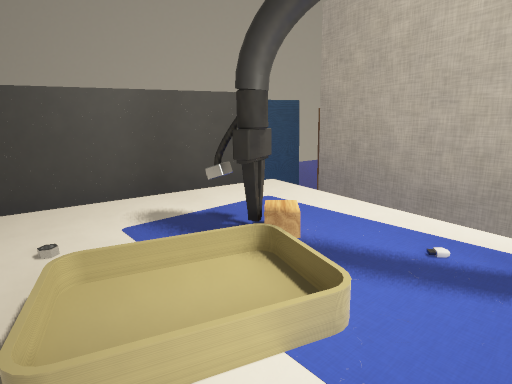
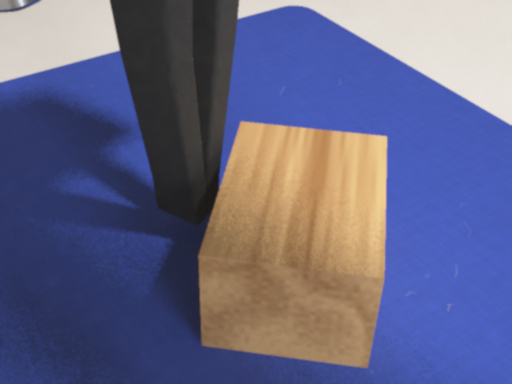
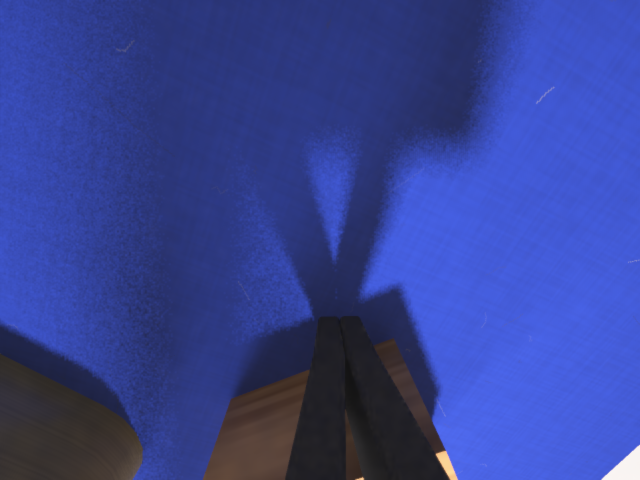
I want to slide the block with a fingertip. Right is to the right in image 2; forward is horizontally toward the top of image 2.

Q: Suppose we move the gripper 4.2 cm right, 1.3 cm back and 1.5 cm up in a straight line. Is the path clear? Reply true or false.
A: false
